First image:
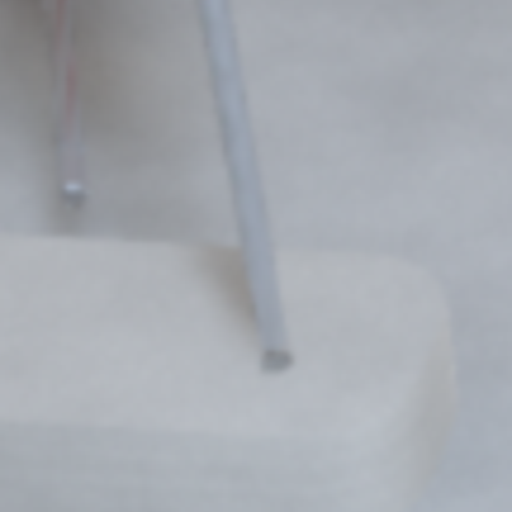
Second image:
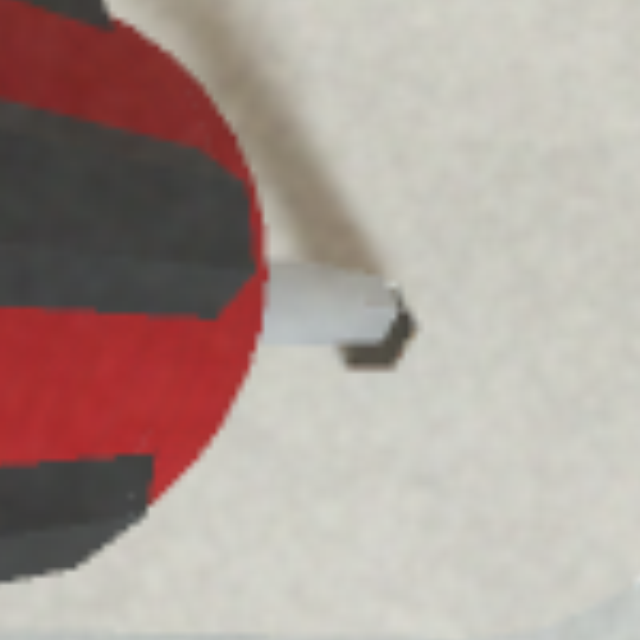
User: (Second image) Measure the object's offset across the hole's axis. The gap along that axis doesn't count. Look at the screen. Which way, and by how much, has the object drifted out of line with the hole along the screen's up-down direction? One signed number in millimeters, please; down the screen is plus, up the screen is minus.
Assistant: -0.7 mm
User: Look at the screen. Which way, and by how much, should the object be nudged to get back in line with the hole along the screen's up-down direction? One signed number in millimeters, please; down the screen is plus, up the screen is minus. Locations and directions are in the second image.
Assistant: +0.7 mm
